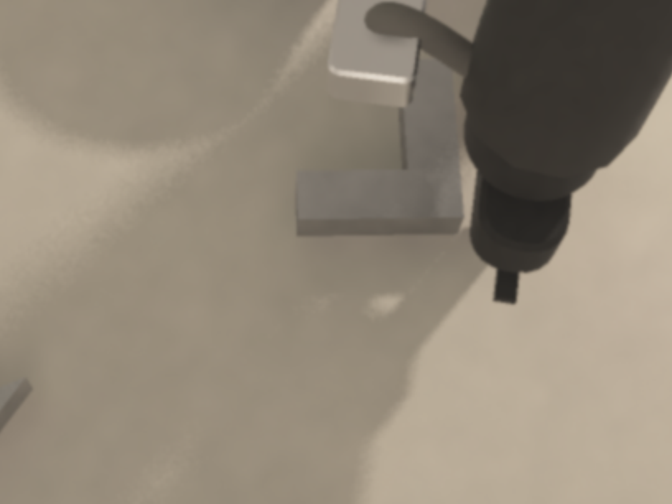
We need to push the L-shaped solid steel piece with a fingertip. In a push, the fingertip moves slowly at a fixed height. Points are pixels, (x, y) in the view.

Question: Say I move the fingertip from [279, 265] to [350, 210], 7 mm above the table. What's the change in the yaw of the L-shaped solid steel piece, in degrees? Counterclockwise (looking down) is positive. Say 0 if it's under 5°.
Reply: -12
